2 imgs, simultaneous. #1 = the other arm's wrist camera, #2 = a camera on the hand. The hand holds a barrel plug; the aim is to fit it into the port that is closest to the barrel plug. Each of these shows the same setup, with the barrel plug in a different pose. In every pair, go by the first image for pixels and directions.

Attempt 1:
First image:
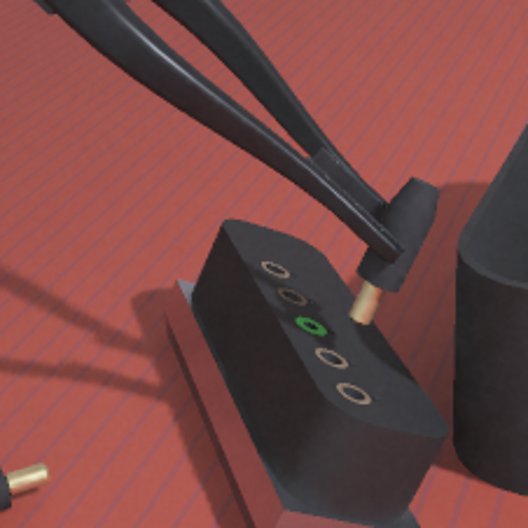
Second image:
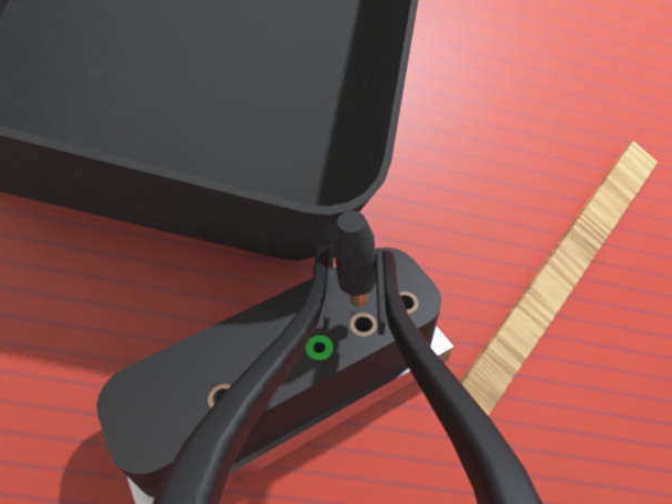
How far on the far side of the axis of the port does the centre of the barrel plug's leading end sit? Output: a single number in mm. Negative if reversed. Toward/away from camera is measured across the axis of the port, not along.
1.6
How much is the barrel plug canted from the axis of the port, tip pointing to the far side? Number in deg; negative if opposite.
-4
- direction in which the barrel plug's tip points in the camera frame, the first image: [-0.41, 0.87, 0.26]

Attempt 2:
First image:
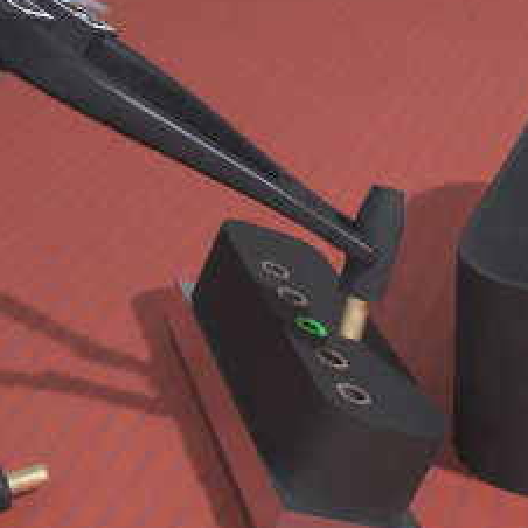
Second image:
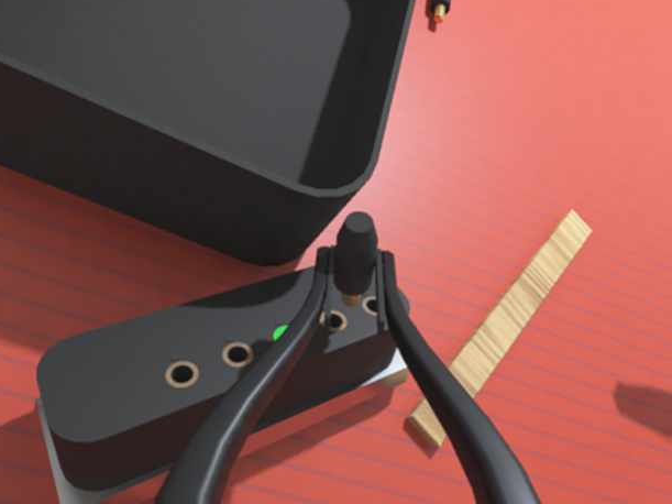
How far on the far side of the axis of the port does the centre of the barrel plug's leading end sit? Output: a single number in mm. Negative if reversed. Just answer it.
-3.9
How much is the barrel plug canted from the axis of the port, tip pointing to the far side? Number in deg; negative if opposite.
-7
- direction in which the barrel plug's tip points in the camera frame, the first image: [-0.24, 0.95, 0.18]

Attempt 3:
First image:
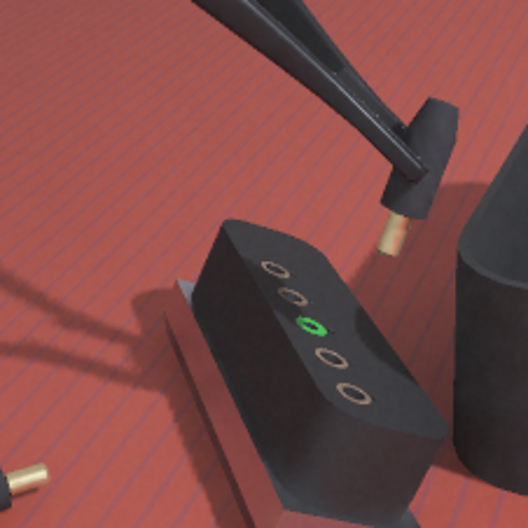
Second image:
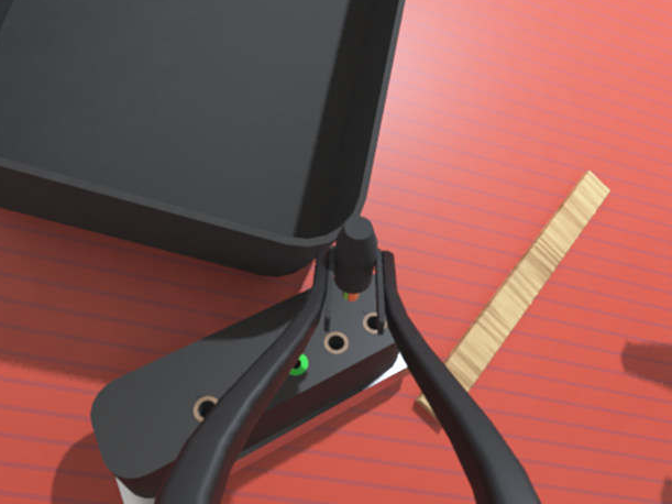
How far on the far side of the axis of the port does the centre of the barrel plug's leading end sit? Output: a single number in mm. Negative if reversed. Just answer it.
-3.1
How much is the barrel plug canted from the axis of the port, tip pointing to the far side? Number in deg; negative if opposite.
-1
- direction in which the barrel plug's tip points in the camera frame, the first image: [-0.32, 0.90, 0.31]
